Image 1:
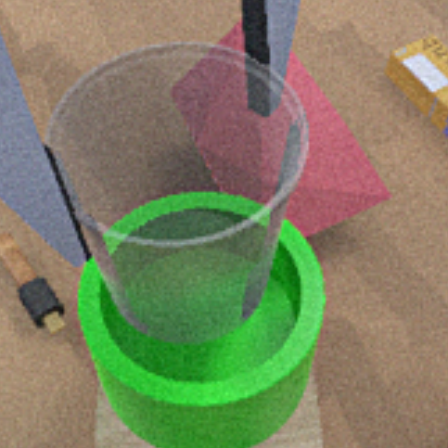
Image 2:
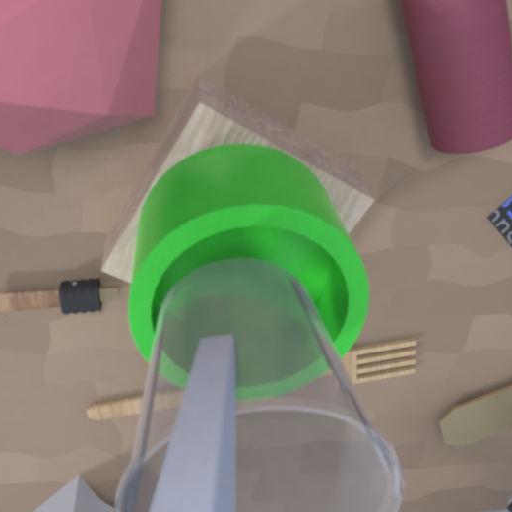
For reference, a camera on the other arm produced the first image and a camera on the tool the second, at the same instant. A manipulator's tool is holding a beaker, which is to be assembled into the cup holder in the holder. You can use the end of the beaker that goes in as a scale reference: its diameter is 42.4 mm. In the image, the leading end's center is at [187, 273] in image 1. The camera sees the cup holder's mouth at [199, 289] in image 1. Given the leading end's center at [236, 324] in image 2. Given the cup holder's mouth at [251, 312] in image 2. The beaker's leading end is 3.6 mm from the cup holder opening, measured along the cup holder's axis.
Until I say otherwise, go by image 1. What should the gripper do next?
It's lined up and straight, so guide it straight in.
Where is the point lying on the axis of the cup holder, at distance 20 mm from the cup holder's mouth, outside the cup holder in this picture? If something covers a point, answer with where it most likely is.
[197, 249]
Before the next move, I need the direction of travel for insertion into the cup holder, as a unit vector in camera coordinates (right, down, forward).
[0.09, 0.49, 0.87]
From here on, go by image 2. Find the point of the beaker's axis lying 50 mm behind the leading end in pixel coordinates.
[259, 488]
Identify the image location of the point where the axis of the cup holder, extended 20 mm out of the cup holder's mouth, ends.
[260, 363]
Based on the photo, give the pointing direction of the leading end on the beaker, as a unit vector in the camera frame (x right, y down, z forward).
[-0.10, -0.48, 0.87]
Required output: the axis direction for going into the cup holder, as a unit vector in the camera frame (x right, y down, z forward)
[-0.10, -0.47, 0.88]
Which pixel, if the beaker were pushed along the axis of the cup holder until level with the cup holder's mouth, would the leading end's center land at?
[235, 316]
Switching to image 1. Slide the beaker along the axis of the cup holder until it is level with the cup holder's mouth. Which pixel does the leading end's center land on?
[188, 280]
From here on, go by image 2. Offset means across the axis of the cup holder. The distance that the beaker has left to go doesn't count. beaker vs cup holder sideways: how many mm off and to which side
4.4 mm, left
